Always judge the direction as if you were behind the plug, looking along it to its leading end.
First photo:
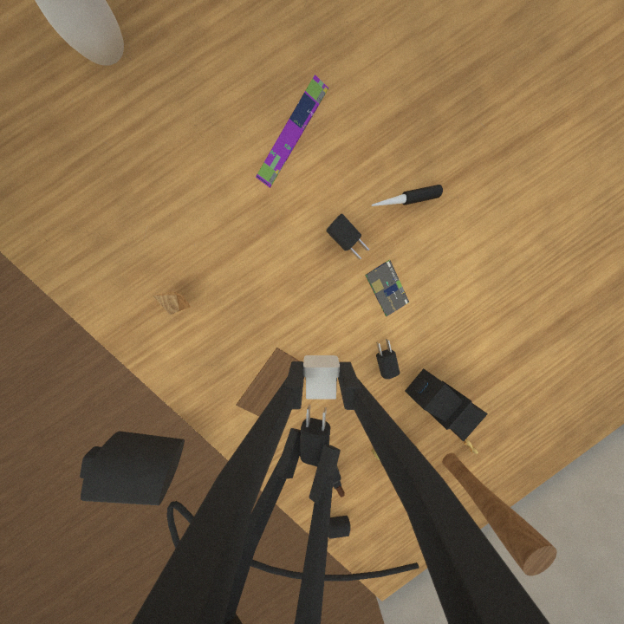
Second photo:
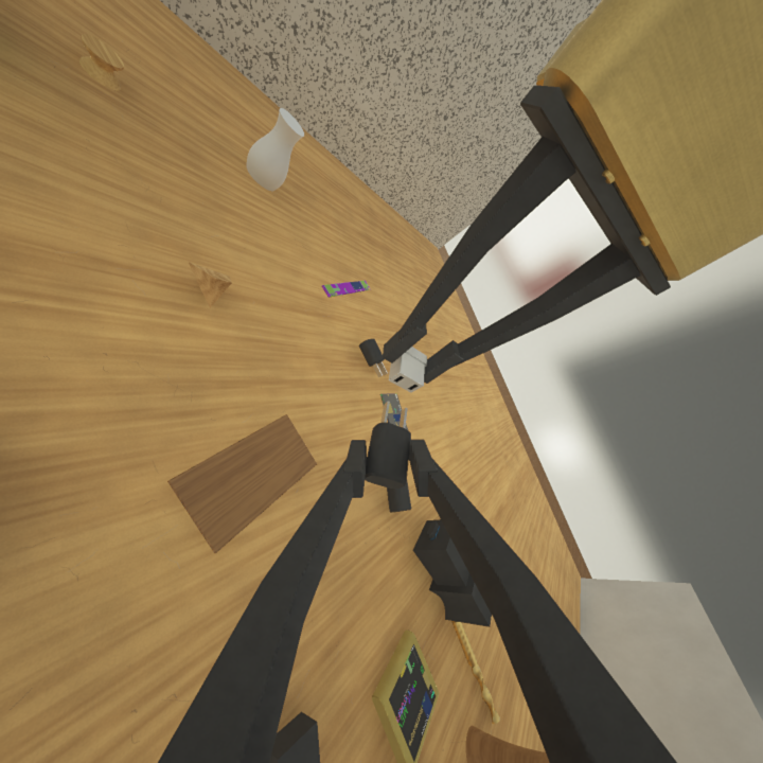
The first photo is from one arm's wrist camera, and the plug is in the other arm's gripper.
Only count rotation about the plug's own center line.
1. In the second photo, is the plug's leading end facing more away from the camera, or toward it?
away
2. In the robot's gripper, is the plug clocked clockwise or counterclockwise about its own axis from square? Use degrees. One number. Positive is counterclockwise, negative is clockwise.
-23
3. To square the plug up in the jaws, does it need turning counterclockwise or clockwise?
counterclockwise
